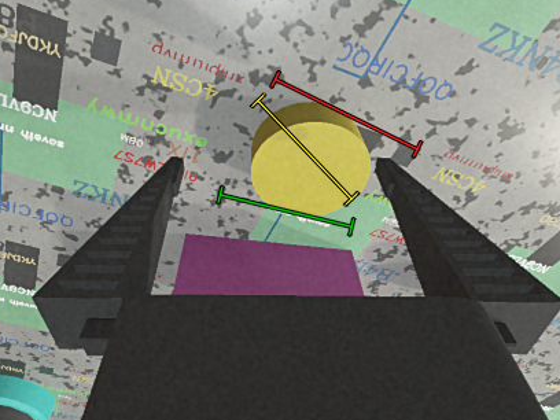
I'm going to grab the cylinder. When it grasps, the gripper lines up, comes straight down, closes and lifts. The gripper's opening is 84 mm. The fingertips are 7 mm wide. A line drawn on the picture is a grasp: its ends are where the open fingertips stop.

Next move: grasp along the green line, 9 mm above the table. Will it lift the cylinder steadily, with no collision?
No.
